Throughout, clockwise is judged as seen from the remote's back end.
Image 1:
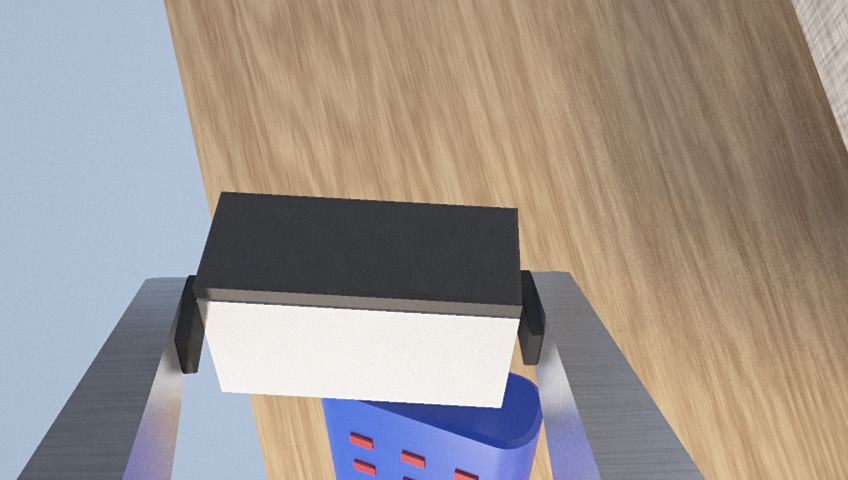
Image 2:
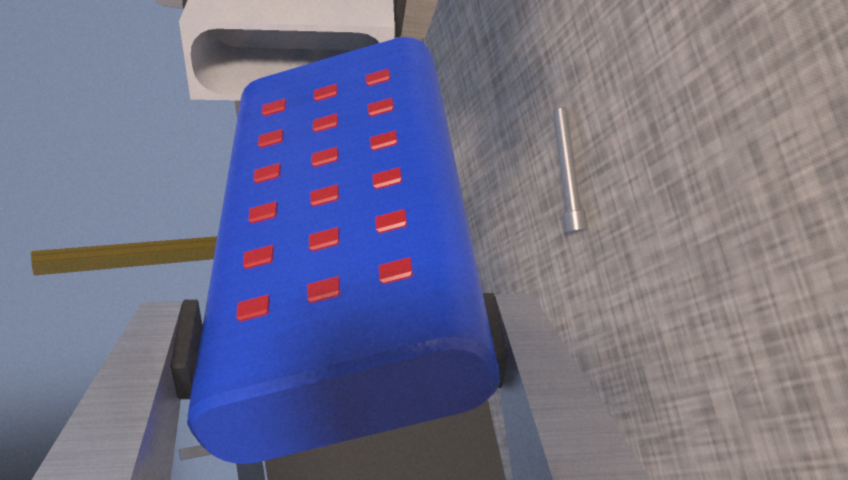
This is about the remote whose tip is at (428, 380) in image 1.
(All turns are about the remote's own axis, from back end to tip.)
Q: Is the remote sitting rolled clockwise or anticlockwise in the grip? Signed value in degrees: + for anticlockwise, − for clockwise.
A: 18
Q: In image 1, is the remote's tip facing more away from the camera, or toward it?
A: Toward
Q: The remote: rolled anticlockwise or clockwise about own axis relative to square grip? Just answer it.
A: Anticlockwise
